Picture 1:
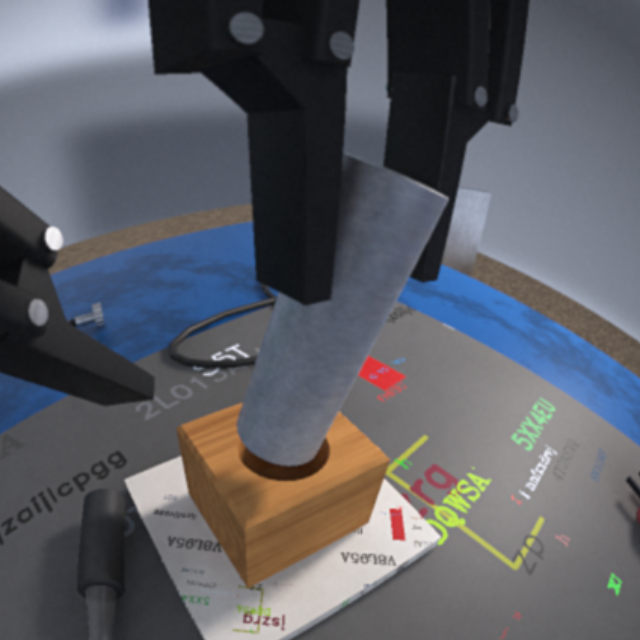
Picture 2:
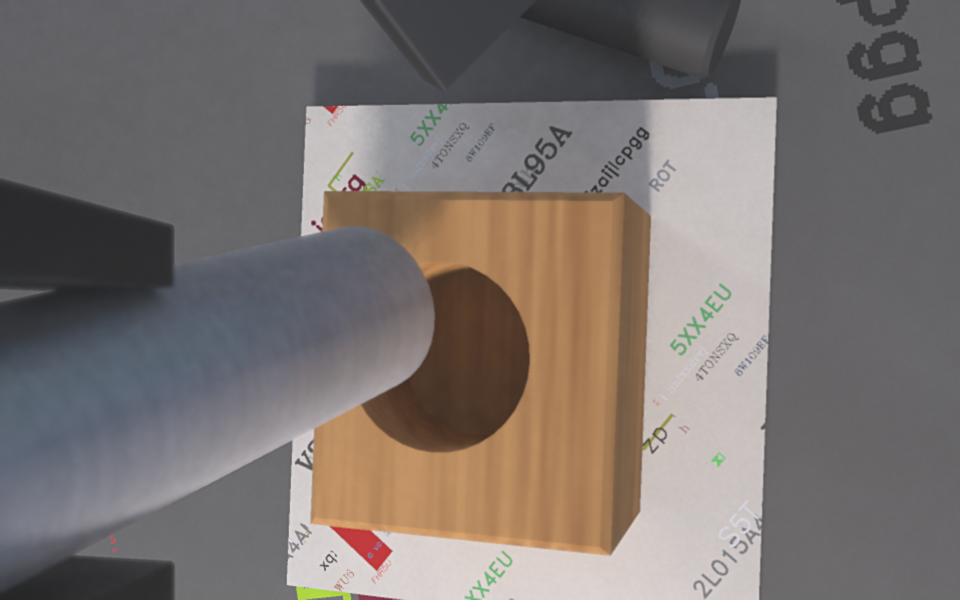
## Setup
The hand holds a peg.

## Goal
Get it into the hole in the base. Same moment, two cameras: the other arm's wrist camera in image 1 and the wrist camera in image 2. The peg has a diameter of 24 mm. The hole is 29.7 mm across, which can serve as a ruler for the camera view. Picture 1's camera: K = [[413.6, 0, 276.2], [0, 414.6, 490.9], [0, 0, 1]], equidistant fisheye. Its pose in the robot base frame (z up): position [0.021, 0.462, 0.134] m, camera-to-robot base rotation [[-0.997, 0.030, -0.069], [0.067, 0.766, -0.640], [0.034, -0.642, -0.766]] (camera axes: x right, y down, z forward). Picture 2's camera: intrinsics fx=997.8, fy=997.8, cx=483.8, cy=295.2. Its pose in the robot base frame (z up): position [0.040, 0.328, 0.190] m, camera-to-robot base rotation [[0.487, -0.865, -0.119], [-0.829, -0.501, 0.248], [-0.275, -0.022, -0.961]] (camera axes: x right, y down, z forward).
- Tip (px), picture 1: (278, 432)
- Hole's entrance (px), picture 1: (283, 446)
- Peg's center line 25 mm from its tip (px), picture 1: (309, 360)
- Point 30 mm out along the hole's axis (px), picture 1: (288, 366)
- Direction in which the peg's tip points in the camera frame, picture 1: [-0.29, 0.60, 0.75]
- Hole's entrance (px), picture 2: (436, 356)
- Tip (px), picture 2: (360, 309)
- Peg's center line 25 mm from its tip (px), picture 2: (250, 349)
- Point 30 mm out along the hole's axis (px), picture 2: (360, 365)
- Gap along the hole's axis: 14 mm
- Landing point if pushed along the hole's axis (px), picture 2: (396, 310)
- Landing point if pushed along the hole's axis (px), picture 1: (276, 468)
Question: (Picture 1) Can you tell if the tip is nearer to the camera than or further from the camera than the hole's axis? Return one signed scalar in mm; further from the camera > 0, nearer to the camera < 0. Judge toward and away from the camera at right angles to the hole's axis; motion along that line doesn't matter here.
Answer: -10
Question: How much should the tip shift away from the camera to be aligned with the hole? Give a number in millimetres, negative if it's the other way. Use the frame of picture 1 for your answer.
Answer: +10
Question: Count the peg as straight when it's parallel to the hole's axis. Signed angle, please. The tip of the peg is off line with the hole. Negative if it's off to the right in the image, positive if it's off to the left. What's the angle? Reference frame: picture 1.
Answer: 14.9°
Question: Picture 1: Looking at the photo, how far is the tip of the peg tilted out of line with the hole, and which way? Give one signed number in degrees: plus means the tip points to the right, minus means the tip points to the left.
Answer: -14.9°
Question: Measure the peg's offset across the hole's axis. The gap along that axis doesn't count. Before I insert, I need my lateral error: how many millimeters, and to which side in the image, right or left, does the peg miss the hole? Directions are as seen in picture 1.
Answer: 2 mm, left
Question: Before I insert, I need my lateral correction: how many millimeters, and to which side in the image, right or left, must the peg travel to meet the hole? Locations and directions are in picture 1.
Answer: 2 mm, right
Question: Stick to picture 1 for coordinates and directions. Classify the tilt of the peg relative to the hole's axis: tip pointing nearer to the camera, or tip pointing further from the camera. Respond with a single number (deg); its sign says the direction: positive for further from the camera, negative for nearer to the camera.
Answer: +0.4
